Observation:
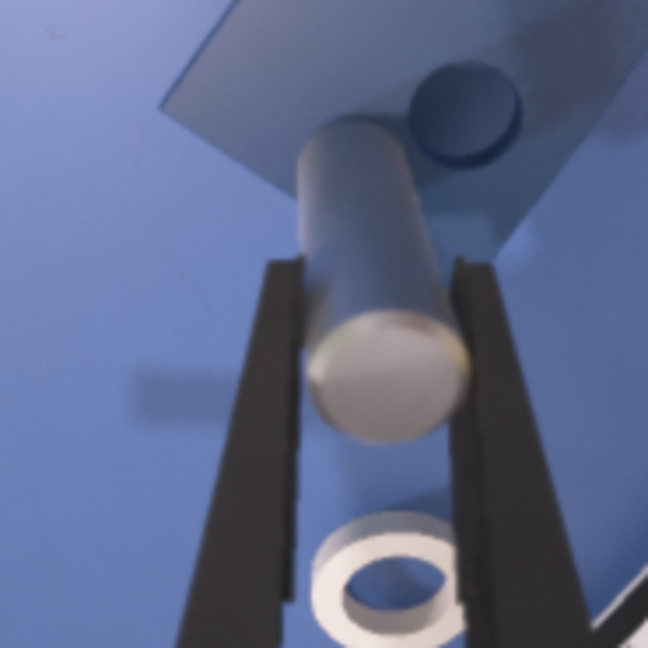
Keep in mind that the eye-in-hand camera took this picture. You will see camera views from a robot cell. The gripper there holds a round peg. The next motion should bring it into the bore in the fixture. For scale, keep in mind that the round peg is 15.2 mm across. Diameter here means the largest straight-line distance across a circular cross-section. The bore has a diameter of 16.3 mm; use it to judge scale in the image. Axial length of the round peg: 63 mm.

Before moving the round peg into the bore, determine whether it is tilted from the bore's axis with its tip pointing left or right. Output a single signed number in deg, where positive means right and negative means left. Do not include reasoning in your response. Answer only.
-1
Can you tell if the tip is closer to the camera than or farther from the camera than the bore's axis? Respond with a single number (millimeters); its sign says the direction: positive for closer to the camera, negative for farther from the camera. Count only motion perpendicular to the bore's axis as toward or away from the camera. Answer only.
-3.0
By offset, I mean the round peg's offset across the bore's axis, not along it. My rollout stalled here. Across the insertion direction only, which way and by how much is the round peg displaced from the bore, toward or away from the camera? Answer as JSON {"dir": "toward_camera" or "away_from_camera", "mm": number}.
{"dir": "away_from_camera", "mm": 3.0}
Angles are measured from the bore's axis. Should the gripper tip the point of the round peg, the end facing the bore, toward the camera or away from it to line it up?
Away from it
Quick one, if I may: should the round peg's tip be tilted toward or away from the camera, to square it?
Away
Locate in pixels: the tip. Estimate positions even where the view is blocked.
[351, 168]
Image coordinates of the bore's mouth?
[465, 115]
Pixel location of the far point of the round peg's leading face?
[362, 208]
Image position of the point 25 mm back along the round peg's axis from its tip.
[363, 236]
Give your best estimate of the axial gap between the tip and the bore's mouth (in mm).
1.4
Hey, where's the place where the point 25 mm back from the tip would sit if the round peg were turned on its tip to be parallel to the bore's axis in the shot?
[357, 231]
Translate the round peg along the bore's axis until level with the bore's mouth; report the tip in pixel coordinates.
[351, 165]
